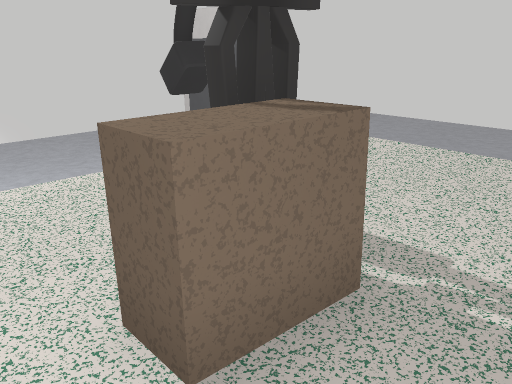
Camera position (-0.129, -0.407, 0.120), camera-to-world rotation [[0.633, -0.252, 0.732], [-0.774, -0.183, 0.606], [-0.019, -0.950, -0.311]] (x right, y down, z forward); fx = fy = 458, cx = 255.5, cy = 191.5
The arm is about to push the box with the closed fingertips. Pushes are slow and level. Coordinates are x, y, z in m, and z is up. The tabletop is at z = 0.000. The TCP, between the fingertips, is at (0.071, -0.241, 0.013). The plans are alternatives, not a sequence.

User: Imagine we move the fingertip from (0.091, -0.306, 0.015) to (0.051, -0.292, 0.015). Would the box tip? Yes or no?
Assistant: No

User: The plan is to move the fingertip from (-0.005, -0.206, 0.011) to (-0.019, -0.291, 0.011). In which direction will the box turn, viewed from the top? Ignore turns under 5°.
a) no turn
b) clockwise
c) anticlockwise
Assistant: c

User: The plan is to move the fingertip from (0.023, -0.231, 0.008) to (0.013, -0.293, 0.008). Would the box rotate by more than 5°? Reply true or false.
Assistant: false

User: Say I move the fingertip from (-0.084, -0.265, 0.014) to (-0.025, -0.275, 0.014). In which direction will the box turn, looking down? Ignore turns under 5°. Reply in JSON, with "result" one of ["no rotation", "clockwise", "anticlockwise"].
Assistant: {"result": "no rotation"}

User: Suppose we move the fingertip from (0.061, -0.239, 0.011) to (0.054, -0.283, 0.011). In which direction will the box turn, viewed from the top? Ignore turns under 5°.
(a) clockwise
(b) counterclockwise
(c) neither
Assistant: a

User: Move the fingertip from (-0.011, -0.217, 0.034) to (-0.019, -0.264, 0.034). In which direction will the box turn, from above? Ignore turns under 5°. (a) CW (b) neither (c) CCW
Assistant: c

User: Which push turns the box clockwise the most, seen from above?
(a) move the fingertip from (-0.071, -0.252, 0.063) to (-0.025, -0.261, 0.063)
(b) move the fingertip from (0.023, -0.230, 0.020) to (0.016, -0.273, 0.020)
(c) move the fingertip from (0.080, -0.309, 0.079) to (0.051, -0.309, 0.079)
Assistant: (c)

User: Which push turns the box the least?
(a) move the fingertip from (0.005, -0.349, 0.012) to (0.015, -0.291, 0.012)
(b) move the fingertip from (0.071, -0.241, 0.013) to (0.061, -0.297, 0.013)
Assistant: (a)
